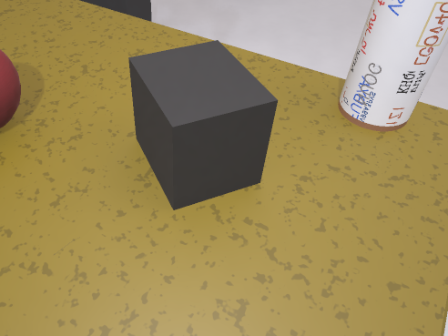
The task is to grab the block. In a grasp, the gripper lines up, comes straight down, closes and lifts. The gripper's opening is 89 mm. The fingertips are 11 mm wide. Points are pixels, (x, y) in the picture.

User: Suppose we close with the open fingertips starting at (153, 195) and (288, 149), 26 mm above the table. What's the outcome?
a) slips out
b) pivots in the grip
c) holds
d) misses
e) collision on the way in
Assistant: a
